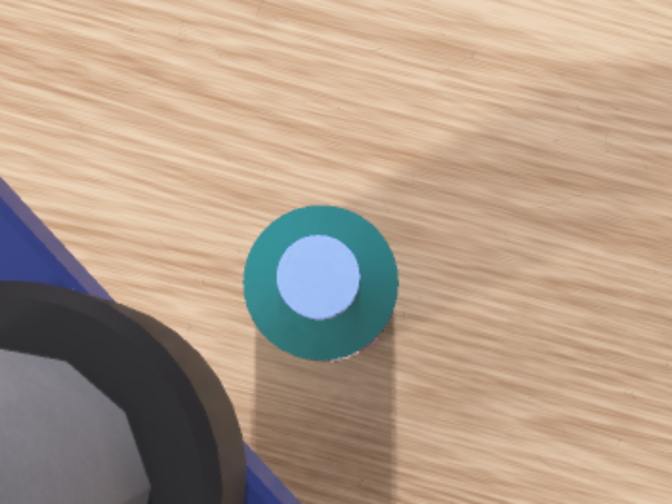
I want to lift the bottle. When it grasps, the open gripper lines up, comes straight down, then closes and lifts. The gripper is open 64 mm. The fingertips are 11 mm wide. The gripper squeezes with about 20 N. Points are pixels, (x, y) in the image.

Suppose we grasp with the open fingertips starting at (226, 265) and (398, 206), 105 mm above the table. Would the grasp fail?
Yes.
